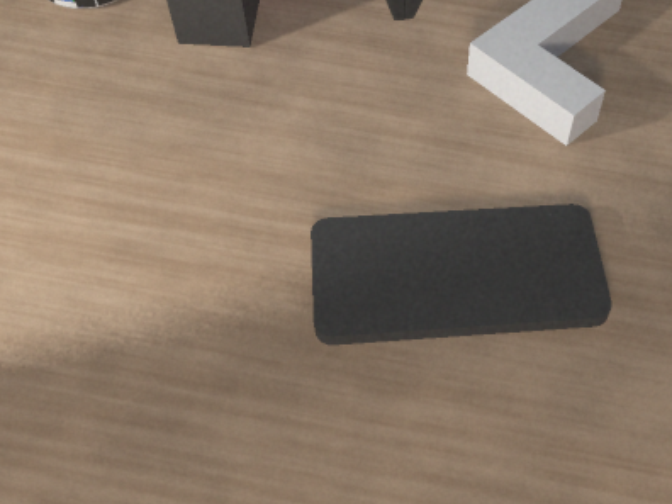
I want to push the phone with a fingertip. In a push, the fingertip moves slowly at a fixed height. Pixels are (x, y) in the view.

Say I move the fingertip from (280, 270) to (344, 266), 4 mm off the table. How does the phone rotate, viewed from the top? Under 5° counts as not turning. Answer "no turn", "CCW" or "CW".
no turn
